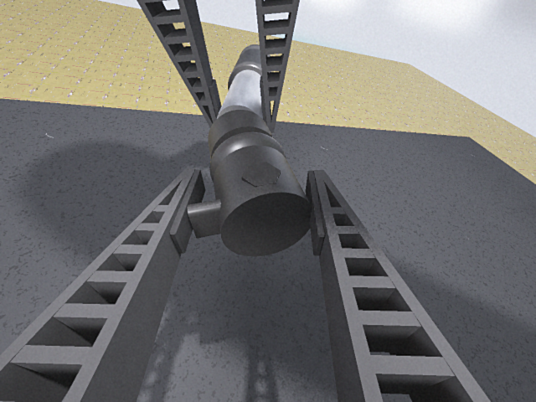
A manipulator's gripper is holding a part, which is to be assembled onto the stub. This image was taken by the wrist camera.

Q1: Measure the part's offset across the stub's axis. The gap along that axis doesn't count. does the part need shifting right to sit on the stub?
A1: no
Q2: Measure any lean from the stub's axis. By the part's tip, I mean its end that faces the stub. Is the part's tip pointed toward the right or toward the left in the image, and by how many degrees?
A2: Toward the left, 16°
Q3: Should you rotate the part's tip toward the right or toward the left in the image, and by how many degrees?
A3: Toward the right, 16°
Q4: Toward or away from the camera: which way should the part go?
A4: Away from the camera
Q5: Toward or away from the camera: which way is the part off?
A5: Toward the camera
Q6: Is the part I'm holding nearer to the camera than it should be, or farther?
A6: It's nearer than it should be.
